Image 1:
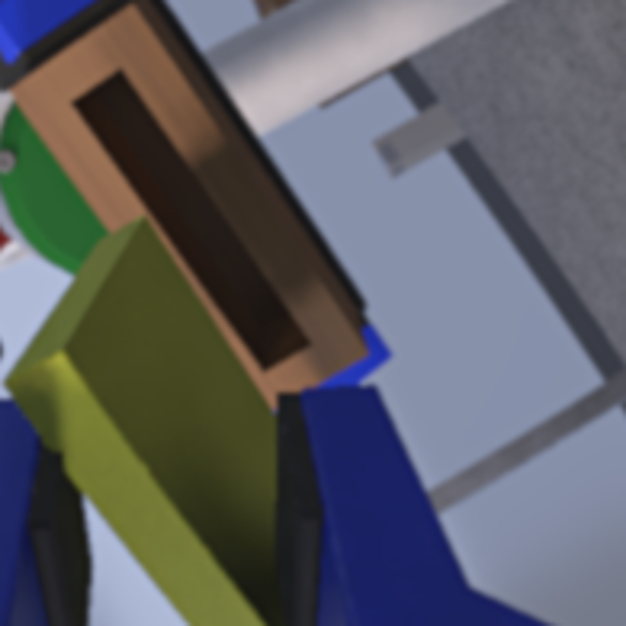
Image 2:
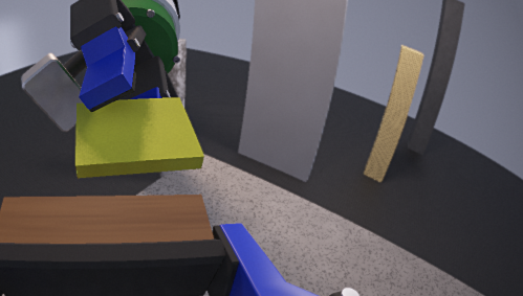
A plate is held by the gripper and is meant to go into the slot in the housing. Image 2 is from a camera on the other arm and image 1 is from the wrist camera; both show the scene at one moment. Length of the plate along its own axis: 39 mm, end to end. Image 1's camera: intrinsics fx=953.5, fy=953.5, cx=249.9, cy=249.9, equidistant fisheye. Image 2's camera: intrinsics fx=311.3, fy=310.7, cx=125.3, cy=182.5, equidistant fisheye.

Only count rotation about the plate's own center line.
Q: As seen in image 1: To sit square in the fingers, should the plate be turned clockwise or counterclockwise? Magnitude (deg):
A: 30 degrees clockwise
